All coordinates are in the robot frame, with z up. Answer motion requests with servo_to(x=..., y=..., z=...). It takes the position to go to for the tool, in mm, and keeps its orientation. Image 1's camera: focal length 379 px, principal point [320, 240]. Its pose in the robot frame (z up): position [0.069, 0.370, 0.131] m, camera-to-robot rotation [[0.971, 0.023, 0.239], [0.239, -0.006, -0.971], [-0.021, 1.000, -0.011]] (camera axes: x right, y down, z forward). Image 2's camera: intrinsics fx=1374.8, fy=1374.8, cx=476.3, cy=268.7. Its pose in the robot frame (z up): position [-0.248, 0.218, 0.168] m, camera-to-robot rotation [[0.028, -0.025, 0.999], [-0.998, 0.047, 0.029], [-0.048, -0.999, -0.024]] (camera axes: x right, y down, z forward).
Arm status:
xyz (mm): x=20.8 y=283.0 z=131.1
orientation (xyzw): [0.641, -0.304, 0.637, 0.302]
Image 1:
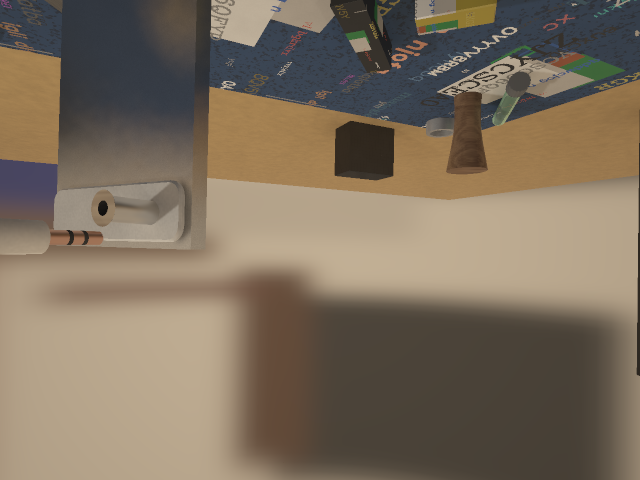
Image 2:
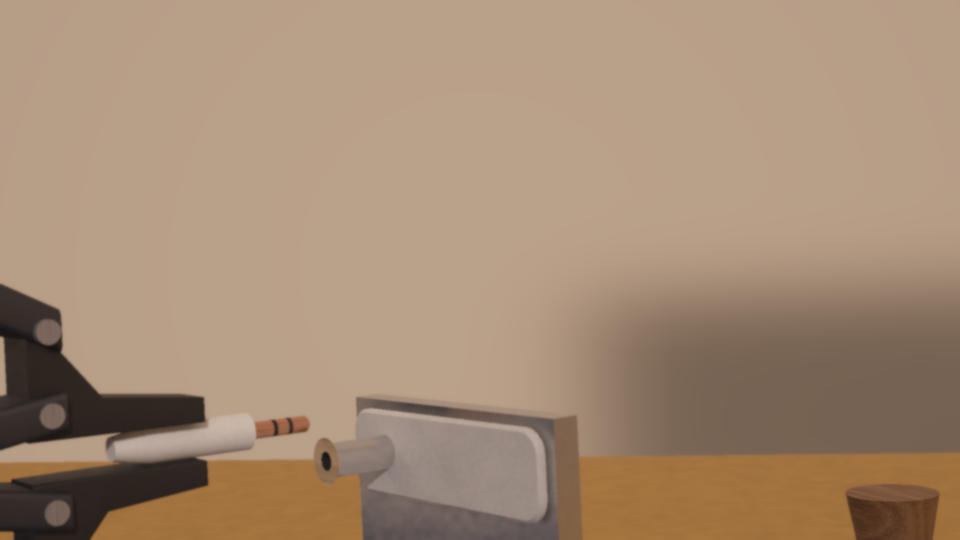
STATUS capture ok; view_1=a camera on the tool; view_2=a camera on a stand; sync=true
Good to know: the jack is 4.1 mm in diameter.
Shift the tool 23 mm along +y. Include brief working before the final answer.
Now at x=20.8 y=283.0 z=131.1
Move by x=0.0 y=23.0 z=0.0
x: 20.8 + 0.0 = 20.8
y: 283.0 + 23.0 = 306.0
z: 131.1 + 0.0 = 131.1
Answer: servo_to(x=20.8, y=306.0, z=131.1)
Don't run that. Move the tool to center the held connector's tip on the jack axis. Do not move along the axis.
servo_to(x=18.5, y=281.1, z=123.1)
